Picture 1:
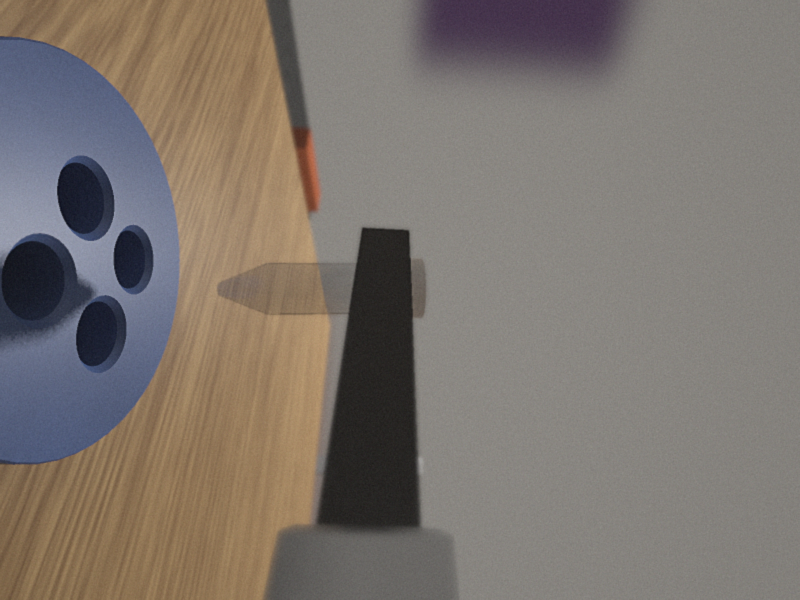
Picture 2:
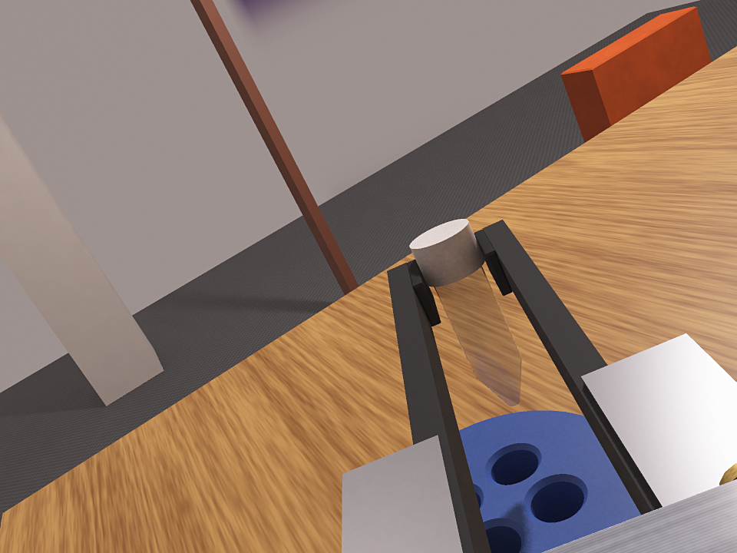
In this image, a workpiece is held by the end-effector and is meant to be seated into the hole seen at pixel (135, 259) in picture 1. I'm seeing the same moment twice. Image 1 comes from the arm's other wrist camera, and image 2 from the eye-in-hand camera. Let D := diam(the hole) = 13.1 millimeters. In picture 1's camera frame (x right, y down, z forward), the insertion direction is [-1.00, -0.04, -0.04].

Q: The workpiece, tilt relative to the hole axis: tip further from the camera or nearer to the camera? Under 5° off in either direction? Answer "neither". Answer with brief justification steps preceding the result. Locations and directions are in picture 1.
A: If it were straight, the workpiece would be seen about 70° from end-on
It's seen about 73° from end-on
Its back end leans 73 - 70 = 3° further from the camera, so its tip points nearer to the camera
Answer: neither
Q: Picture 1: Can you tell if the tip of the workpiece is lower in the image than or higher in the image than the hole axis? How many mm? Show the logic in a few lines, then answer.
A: Tip at (219, 289), hole at (135, 259)
Gap along the axis ≈ 17.4 mm
Pushed straight in, it lands at (143, 286)
Its miss has a component of 25.9 px toward the bottom of the picture
Scale that way ≈ 4.34 px/mm
Offset = 25.9 / 4.34 = 6.0 mm
Answer: 6.0 mm lower
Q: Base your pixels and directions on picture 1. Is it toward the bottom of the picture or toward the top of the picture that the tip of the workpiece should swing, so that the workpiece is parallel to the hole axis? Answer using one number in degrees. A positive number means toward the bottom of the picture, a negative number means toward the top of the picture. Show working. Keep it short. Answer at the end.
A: Tip at (219, 289)
30 mm back along its center line: (346, 288)
If it were straight, that would be at (346, 294)
The difference has a component of 5.2 px toward the top of the picture
At about 4.12 px/mm, that's 5.2 / 4.12 = 1.3 mm
Its back end leans asin(1.3 / 30) = 2° that way, so its tip points toward the bottom of the picture
Answer: -2
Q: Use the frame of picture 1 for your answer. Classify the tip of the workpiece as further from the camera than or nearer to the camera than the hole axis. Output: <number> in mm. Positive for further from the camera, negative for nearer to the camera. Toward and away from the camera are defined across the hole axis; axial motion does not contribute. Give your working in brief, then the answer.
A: Picture 1: tip at (219, 289), hole at (135, 259)
Picture 2: tip at (514, 402), hole at (512, 463)
Let g be the gap along the axis, d the offset away from picture 1's camera, and s the offset downward in picture 1
s ≈ 6.0 mm
In picture 1 it looks 16.9 mm out along the axis: 0.87 g + 0.49 d - 0.01 s = 16.9
In picture 2 it looks 6.9 mm across the axis (right is positive): 0.62 d + 0.79 s = 6.9
Solving: g = 17.5 mm, d = 3.5 mm
Answer: 3.5
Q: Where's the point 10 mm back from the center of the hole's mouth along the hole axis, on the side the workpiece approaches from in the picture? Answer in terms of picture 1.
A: (180, 261)
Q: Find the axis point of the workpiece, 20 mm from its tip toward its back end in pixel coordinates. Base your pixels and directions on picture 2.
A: (484, 335)
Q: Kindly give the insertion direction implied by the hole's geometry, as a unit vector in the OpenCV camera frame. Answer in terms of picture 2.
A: [0.42, 0.84, 0.34]
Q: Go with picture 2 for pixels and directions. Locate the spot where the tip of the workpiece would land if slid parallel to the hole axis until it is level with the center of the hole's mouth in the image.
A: (537, 454)
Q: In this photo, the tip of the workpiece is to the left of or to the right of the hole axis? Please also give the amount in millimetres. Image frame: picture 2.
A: 7.0 mm right
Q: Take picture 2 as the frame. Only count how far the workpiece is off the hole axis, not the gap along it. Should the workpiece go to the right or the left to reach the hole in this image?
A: The left
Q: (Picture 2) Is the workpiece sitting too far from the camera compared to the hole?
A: No
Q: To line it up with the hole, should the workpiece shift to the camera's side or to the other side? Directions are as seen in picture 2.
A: the other side
